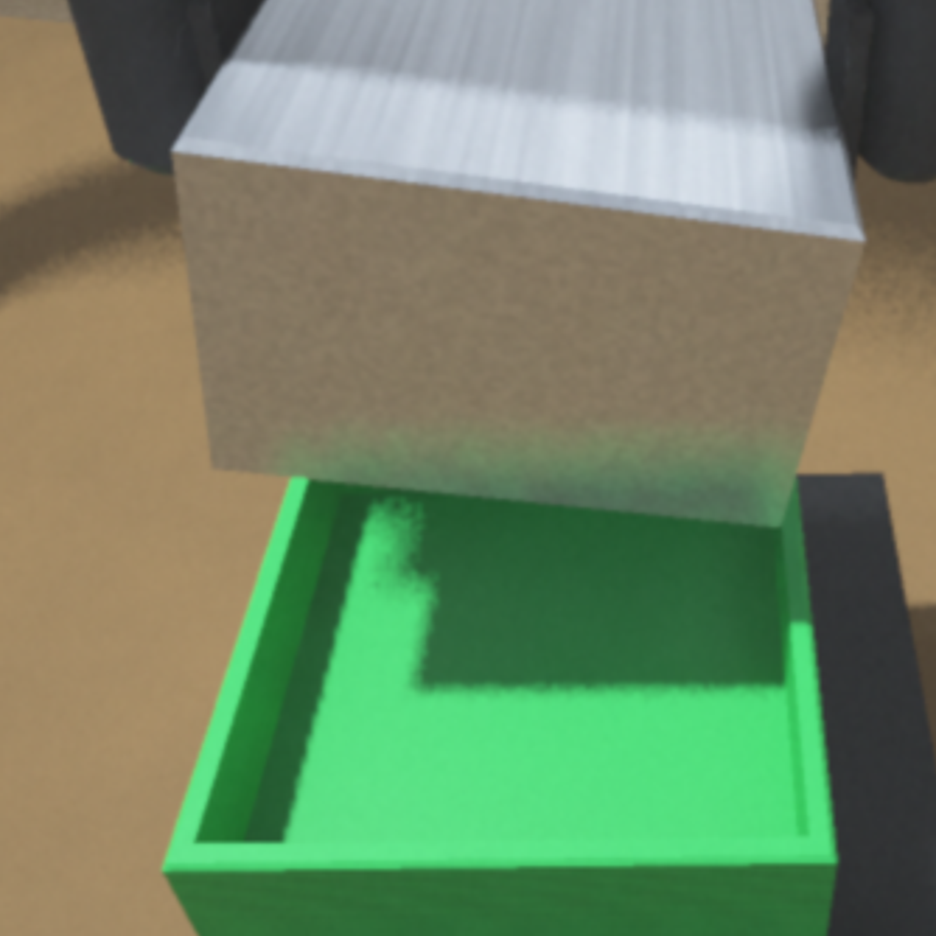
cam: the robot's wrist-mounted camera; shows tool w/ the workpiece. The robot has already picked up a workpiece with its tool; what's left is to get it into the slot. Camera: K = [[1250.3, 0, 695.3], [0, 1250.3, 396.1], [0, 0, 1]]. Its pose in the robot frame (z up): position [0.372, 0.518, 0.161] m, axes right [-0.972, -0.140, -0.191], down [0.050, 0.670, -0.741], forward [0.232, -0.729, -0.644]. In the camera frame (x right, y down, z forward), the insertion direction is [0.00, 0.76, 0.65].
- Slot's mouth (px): [529, 601]
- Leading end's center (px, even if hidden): [527, 332]
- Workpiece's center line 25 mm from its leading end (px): [550, 86]
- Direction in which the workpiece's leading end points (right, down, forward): [-0.16, 0.75, 0.64]
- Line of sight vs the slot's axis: 40°
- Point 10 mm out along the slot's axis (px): [518, 523]
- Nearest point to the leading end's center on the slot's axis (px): [512, 478]
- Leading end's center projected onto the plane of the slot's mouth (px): [541, 452]
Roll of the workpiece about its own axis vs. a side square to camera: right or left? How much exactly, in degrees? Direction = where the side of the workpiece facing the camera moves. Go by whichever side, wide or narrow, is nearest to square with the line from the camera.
Left, 2°
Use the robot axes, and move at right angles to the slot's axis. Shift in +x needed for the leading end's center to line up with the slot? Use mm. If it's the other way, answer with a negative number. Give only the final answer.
-3.4
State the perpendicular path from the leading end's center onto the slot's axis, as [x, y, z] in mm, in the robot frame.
[-3.4, 18.9, -0.1]
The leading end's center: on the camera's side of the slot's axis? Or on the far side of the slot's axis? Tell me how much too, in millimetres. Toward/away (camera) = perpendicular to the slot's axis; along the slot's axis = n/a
Far side, 19.0 mm
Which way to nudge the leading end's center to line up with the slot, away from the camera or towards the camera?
Towards
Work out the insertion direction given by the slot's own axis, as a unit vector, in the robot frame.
[0.19, 0.03, -0.98]
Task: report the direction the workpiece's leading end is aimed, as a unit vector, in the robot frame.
[0.34, 0.05, -0.94]
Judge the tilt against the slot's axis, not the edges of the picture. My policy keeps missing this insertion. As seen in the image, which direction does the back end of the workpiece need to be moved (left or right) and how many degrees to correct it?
Left, 9 degrees
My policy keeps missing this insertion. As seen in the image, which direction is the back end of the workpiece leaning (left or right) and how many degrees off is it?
Right, 9 degrees
